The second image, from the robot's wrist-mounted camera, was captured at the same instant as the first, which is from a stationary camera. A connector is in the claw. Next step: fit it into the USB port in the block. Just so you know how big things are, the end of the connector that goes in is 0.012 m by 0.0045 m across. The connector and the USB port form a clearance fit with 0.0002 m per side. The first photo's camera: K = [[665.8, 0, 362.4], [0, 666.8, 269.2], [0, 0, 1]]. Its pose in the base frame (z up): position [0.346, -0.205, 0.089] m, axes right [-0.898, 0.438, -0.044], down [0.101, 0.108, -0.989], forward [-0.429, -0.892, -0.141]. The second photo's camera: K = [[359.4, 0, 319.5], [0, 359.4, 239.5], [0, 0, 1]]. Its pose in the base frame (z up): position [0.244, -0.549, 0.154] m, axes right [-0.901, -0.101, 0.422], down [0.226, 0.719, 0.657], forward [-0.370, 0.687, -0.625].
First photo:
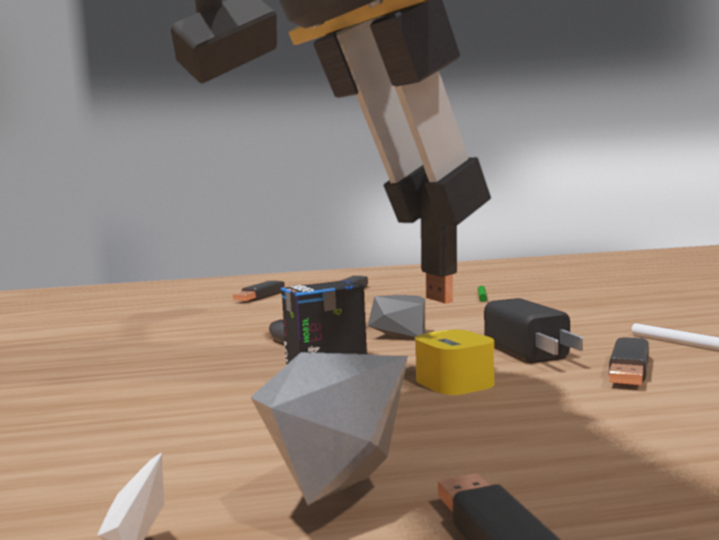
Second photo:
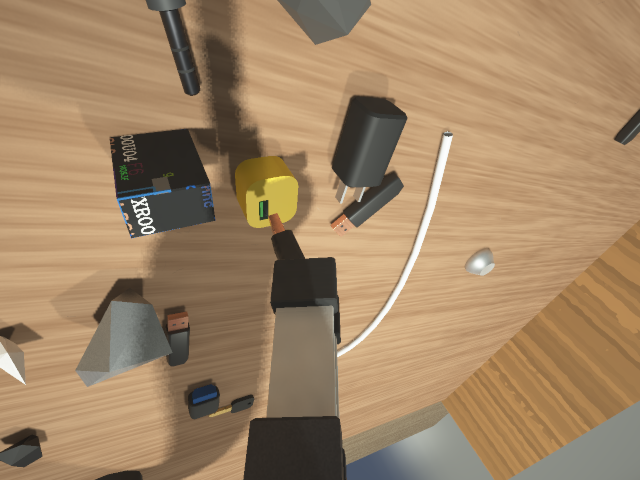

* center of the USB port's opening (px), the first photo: (448, 342)
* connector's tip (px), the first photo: (439, 300)
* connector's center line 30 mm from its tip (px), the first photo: (438, 229)
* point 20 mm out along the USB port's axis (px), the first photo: (447, 294)
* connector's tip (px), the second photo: (274, 222)
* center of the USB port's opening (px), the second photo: (263, 210)
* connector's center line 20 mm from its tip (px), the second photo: (288, 254)
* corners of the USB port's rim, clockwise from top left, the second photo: (258, 201), (268, 199), (268, 218), (259, 220)
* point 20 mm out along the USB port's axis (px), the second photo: (277, 236)
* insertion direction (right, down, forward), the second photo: [-0.42, -0.66, 0.63]
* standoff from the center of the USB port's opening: 17 mm
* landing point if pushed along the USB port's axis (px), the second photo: (262, 201)
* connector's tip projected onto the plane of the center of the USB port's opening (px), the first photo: (440, 339)
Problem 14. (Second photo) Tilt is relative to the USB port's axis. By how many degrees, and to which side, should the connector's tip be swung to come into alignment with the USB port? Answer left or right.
3 degrees, left
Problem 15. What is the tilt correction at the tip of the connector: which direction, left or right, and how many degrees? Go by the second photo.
Left, 3°
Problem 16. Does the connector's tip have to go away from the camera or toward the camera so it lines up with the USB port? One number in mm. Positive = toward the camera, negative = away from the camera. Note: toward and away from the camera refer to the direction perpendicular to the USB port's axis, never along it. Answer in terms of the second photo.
-6
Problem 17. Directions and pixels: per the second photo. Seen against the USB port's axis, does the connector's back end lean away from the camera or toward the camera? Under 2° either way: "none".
away
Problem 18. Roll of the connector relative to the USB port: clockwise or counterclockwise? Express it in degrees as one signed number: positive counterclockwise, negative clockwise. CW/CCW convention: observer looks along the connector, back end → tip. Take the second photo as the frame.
12
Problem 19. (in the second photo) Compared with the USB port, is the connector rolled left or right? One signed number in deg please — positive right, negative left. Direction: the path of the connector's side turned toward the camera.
-12
